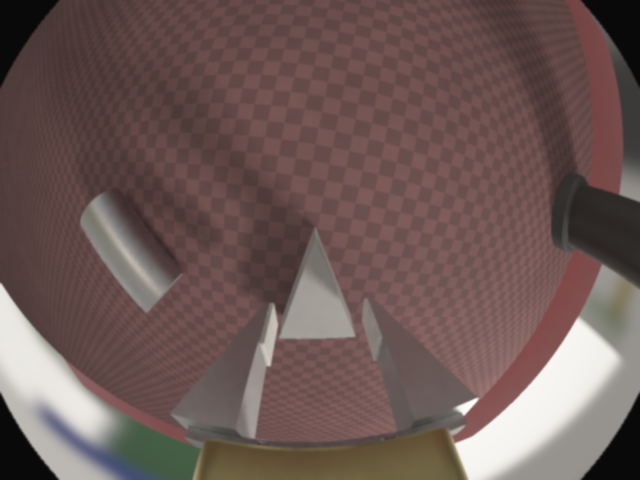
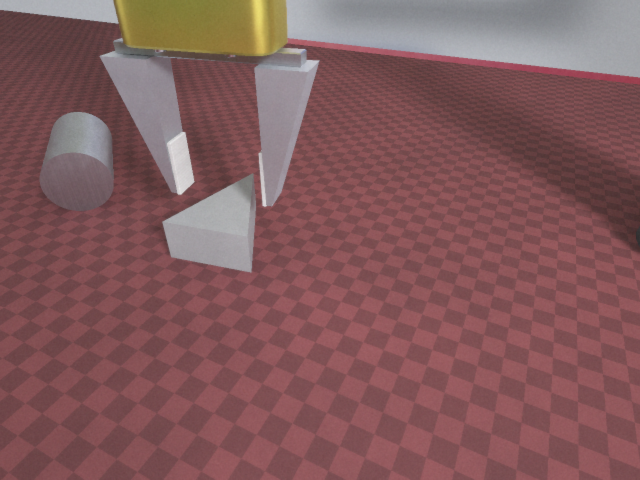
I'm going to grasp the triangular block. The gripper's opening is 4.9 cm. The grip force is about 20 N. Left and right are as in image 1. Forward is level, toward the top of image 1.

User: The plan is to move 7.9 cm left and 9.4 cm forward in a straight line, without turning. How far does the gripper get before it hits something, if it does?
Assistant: All the way
